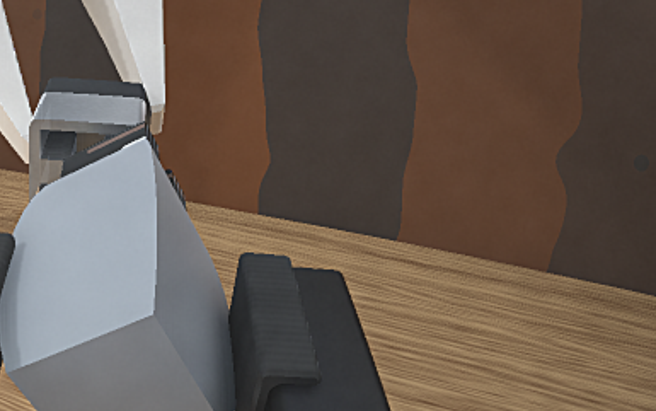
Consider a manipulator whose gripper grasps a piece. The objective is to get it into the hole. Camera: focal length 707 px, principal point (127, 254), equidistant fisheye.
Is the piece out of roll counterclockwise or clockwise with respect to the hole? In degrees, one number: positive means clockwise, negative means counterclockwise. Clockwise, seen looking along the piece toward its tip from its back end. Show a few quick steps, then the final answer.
Across its tip, its midline runs from (87, 192) to (162, 157)
Matched to the hole, that would run from (82, 172) to (166, 177)
So it's rolled about 31° counterclockwise
Answer: -31

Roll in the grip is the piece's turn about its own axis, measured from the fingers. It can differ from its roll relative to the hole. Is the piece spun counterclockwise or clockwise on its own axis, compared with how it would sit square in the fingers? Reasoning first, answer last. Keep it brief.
Across its tip, its midline runs from (87, 192) to (162, 157)
Square in the fingers, that would run from (82, 172) to (166, 177)
So it's rolled about 31° counterclockwise
Answer: counterclockwise

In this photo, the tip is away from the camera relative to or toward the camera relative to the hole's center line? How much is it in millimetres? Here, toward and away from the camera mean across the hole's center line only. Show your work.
Tip at (124, 174), hole at (84, 174)
Gap along the axis ≈ 0.5 mm
Pushed straight in, it lands at (124, 173)
Its miss has a component of 6.3 px toward the camera
Scale that way ≈ 5.03 px/mm
Offset = 6.3 / 5.03 = 1.3 mm
Answer: toward, 1.3 mm

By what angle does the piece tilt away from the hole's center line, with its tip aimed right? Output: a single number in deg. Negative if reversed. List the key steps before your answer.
Tip at (124, 174)
50 mm back along its center line: (121, 359)
If it were straight, that would be at (109, 359)
The difference has a component of 12.4 px right
At about 8.44 px/mm, that's 12.4 / 8.44 = 1.5 mm
Its back end leans asin(1.5 / 50) = 2° that way, so its tip points left
Answer: -2
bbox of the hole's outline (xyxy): [39, 129, 132, 217]
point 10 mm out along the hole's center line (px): (79, 200)
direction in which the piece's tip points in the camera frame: [0.00, -0.53, 0.85]
